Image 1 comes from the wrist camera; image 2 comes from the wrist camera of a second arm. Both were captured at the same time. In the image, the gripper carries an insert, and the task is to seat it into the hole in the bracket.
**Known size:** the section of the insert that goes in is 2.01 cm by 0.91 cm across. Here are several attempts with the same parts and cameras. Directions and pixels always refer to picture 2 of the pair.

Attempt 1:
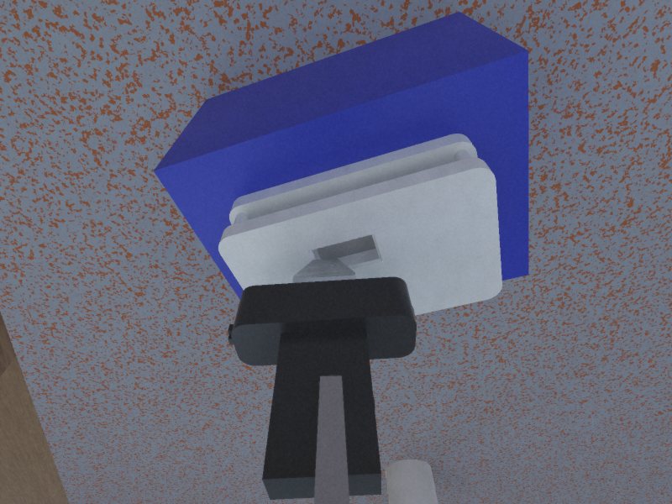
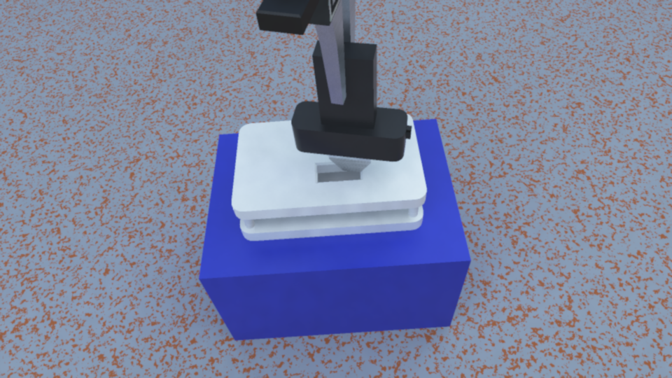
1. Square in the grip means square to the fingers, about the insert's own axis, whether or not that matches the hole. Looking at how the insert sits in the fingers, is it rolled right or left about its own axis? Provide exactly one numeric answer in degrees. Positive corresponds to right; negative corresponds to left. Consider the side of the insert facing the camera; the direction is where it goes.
4.1

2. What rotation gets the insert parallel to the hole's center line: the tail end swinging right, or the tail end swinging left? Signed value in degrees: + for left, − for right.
-0.6

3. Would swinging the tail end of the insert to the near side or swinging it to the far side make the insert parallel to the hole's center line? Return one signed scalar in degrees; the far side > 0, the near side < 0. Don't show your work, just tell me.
2.5
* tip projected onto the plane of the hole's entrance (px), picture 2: [352, 174]

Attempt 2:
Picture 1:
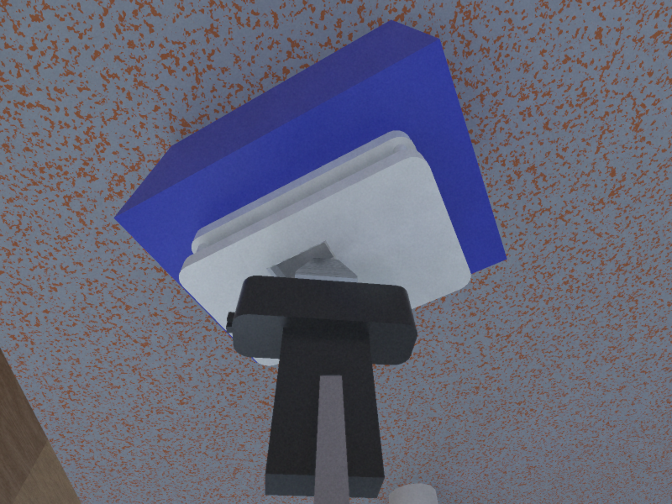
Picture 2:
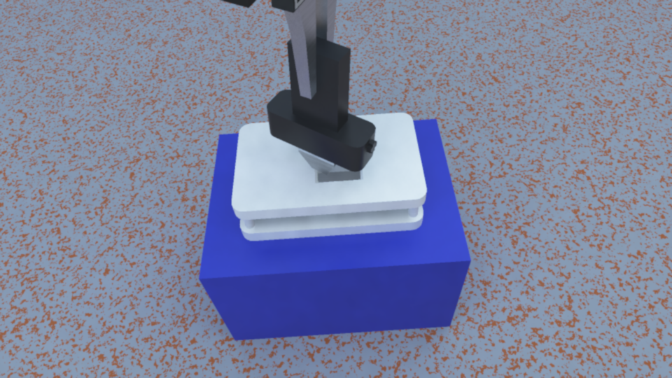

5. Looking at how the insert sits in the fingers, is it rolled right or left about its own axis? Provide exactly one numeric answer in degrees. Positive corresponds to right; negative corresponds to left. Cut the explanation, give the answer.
-5.9

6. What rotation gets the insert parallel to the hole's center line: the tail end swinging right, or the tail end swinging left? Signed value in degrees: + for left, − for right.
3.8

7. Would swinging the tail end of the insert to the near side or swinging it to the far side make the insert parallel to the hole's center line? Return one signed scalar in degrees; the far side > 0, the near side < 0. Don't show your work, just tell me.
-0.1
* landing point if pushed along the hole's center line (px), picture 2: [321, 172]
